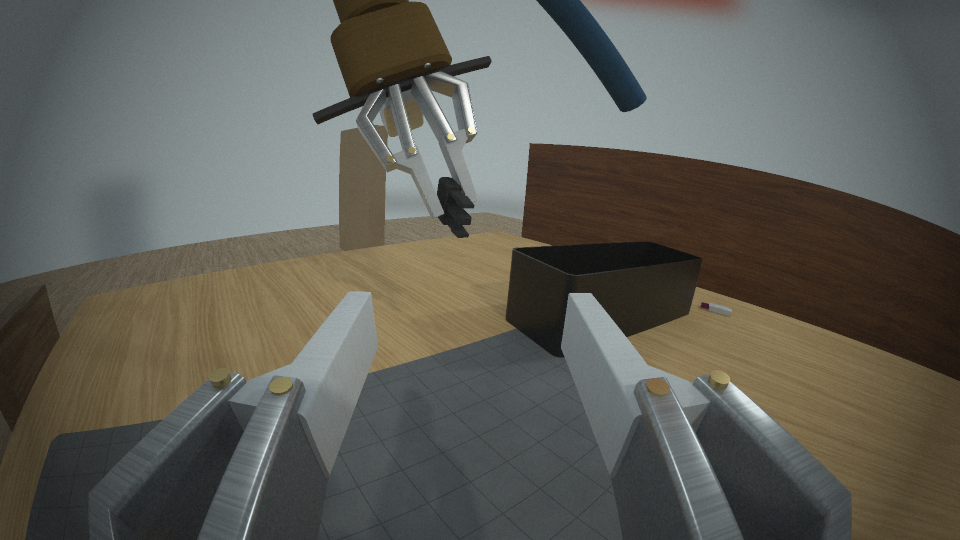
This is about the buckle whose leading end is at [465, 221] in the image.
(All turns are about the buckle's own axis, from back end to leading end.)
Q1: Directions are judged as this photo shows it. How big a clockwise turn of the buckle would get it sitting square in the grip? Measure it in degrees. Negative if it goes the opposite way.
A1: -24.1
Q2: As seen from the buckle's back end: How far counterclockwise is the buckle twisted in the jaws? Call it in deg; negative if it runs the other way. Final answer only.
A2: 24.1
